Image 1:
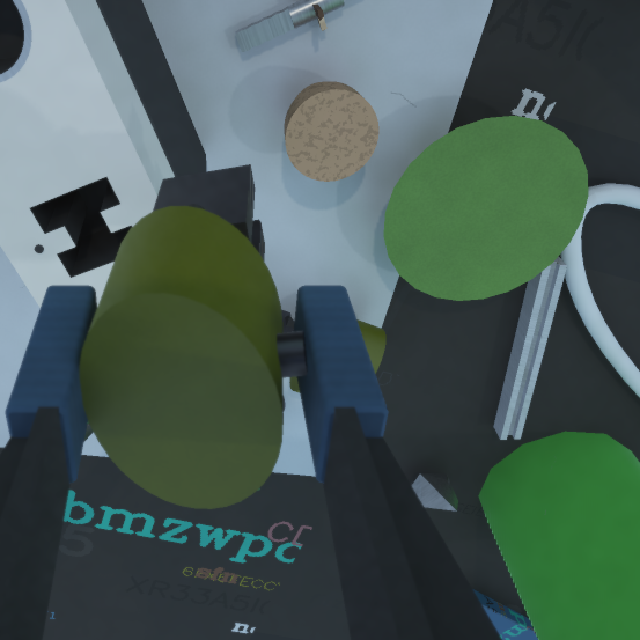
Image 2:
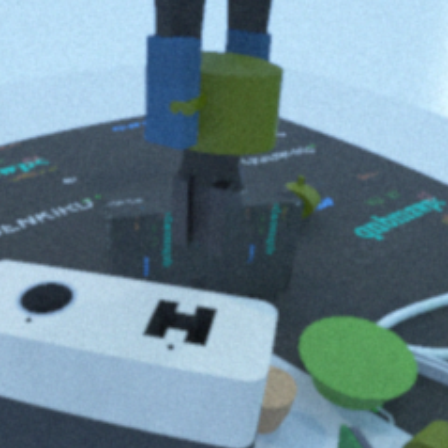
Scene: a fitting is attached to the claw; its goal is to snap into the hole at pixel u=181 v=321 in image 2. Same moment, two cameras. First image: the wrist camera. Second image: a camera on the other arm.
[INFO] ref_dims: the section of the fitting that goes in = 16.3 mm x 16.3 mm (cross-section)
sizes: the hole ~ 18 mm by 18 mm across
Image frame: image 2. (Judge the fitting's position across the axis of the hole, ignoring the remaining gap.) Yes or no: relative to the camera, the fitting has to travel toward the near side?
Yes

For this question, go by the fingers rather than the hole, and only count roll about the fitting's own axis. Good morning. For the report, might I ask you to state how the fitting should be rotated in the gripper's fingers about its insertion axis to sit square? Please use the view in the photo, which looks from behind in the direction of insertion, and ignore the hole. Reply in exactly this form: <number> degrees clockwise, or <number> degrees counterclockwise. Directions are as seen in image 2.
12 degrees clockwise

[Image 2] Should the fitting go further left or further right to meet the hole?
left

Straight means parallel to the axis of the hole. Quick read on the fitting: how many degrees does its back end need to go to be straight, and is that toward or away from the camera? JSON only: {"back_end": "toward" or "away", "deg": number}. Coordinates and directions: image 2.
{"back_end": "away", "deg": 6}

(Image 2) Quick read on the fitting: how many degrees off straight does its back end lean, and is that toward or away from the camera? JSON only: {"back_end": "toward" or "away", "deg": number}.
{"back_end": "toward", "deg": 6}

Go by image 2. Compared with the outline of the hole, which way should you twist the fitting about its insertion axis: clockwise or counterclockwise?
Twist it counterclockwise.
